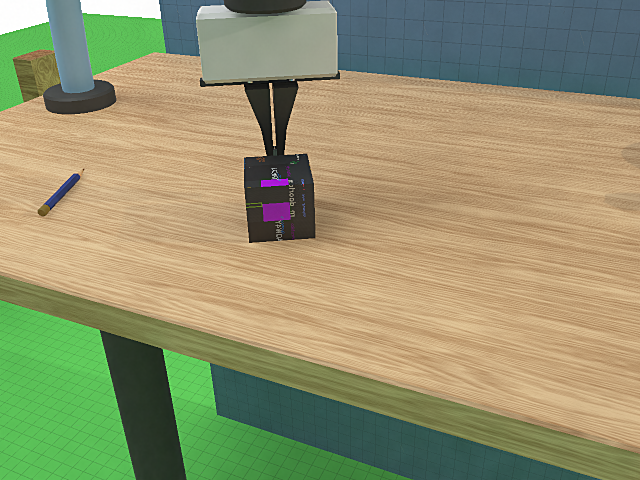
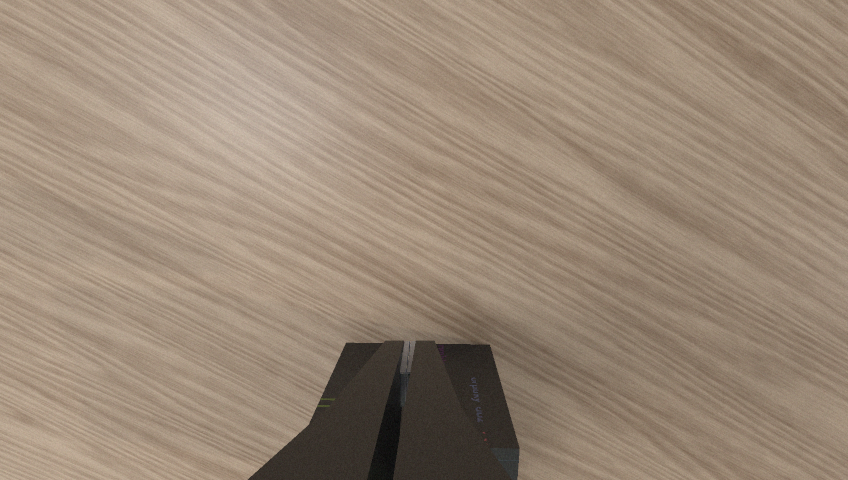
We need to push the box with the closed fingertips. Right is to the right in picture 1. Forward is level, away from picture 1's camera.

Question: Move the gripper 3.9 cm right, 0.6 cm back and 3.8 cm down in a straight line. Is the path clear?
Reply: No
